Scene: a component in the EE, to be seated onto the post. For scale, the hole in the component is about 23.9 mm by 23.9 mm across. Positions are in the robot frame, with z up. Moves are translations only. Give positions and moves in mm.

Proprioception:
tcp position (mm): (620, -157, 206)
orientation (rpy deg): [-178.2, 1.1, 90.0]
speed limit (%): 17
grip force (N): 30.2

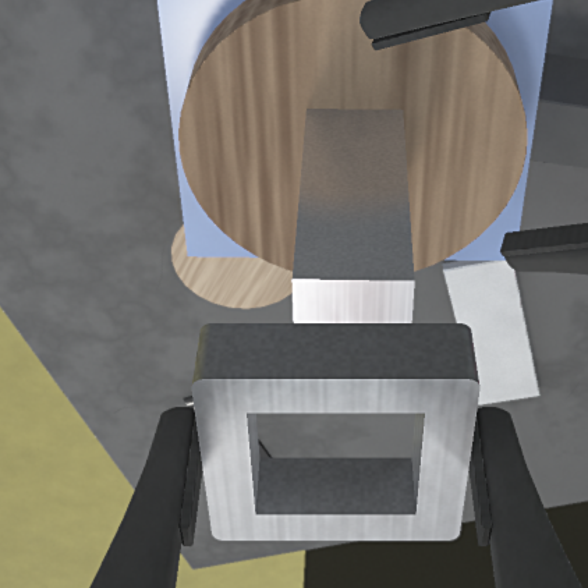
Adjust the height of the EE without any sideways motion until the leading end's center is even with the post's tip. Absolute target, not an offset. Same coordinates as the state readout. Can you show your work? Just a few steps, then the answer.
Now at (620, -157, 206)
Move by (0, 0, -41)
x: 620 + 0 = 620
y: -157 + 0 = -157
z: 206 - 41 = 165
So: (620, -157, 165)

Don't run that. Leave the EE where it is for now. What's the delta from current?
(0, 0, 0)
